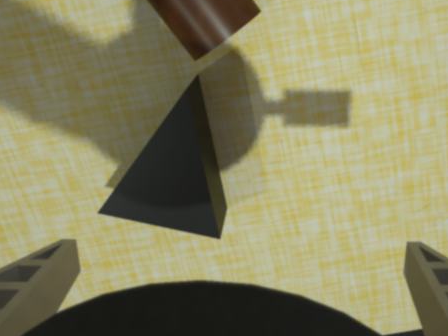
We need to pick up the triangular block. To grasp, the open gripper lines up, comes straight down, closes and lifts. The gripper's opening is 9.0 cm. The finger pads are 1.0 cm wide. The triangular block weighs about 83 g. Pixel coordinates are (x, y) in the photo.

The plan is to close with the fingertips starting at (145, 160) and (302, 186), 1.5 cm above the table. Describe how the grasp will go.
A finger hits the triangular block on the way in.
